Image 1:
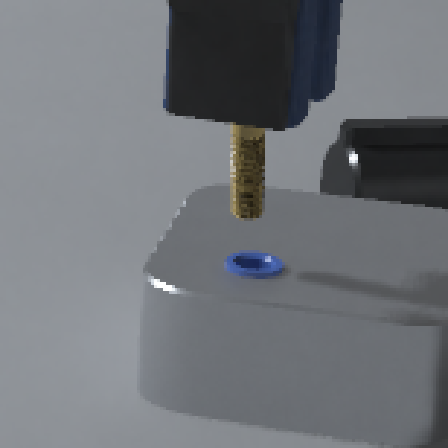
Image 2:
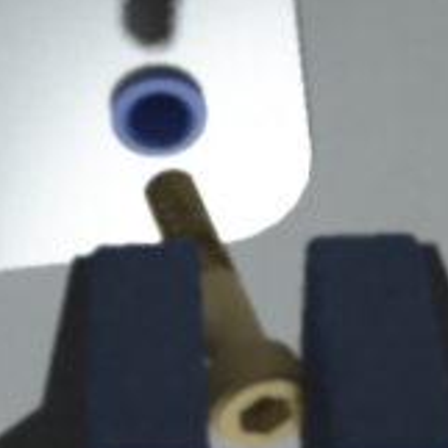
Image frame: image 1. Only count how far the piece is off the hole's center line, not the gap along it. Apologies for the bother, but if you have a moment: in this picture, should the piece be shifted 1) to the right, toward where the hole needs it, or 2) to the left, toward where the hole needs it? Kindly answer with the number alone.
1
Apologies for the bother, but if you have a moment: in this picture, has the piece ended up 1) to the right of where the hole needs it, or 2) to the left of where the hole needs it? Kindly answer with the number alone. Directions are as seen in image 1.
2
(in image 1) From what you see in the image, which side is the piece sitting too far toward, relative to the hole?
The left
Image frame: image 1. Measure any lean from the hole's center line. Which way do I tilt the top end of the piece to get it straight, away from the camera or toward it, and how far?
Away from the camera, 13 degrees
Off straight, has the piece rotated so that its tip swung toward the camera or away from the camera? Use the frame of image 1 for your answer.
Away from the camera
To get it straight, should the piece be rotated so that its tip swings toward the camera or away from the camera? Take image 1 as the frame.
Toward the camera
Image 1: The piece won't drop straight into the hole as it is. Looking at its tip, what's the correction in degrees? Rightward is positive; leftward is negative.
-3°
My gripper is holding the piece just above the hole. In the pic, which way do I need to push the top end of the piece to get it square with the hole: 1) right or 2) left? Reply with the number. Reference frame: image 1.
1
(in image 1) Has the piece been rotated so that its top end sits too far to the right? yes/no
no
